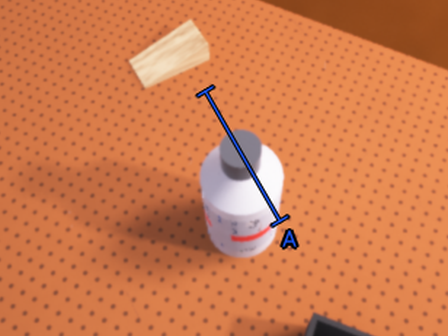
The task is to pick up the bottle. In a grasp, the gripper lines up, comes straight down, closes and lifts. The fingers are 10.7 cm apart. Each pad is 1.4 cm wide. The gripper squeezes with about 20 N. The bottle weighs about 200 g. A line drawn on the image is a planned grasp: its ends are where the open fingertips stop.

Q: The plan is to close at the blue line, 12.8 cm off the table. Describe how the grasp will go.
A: It's held firmly, and lifts cleanly.
